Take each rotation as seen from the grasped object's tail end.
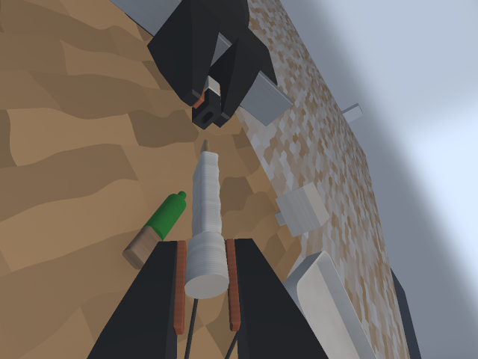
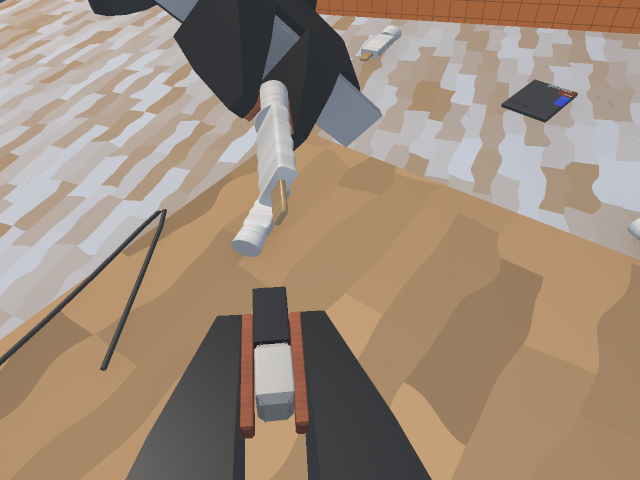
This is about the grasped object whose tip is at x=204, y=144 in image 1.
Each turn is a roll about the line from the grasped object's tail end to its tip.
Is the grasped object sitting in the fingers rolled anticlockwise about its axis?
No
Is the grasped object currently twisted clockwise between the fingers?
Yes
